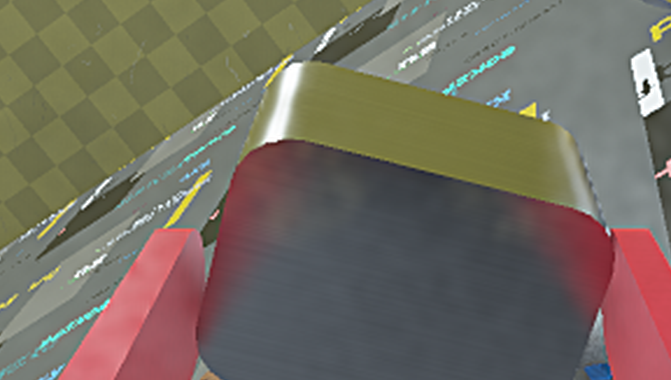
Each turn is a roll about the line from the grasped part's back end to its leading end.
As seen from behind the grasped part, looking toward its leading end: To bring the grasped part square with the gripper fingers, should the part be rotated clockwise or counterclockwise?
counterclockwise

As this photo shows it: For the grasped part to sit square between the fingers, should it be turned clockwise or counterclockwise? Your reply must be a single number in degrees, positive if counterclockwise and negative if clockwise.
15.3
